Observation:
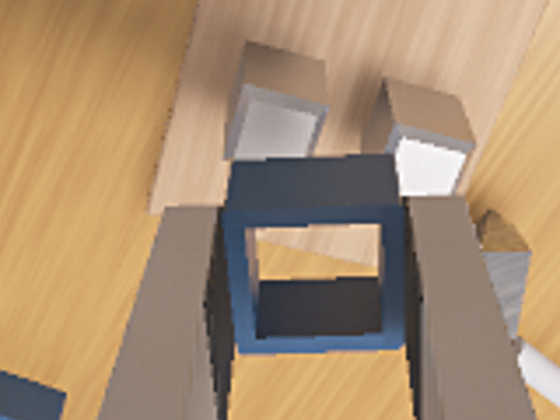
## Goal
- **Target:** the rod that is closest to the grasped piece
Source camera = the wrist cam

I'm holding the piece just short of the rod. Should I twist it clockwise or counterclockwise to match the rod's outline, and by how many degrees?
Clockwise, 20 degrees.
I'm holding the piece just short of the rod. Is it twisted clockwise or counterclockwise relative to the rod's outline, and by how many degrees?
Counterclockwise, 20 degrees.
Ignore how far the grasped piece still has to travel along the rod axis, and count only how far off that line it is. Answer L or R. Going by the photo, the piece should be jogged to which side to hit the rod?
L
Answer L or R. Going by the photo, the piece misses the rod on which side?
R
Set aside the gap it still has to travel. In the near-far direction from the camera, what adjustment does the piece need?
Move it farther from the camera.
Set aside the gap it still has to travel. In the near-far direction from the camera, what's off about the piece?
It's too near the camera.
